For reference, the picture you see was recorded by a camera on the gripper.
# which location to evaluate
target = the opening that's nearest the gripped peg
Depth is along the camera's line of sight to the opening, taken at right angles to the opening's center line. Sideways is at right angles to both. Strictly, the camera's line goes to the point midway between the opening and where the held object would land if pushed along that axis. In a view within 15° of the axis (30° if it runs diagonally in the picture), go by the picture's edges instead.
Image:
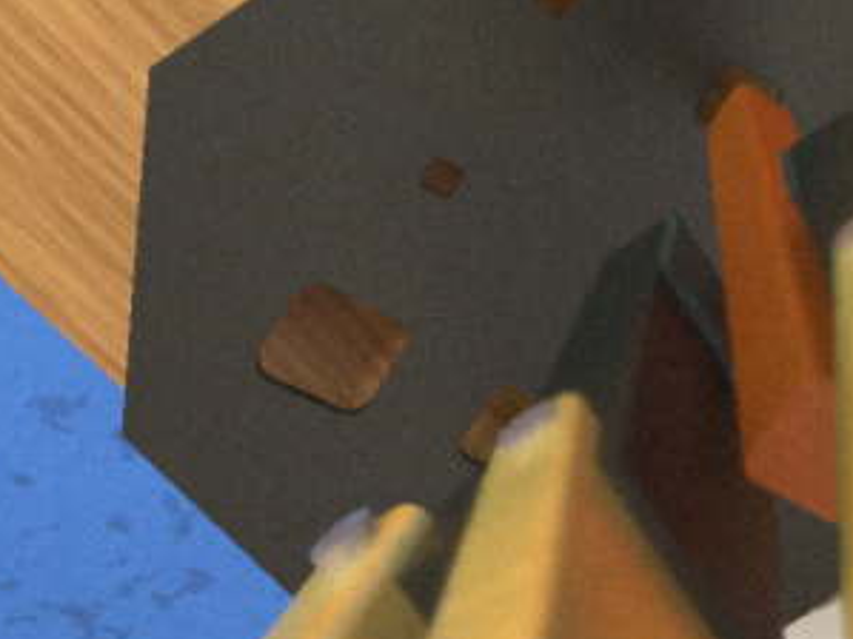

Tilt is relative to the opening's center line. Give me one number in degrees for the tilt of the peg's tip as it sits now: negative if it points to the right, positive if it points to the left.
-5°

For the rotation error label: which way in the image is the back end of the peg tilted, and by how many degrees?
Left, 5°

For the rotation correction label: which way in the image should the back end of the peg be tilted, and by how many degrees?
Right, 5°

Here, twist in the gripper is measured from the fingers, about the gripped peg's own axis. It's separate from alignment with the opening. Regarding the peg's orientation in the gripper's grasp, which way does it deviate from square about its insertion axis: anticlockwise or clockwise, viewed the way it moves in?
Anticlockwise

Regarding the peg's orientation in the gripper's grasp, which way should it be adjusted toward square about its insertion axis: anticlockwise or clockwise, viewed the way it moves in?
Clockwise
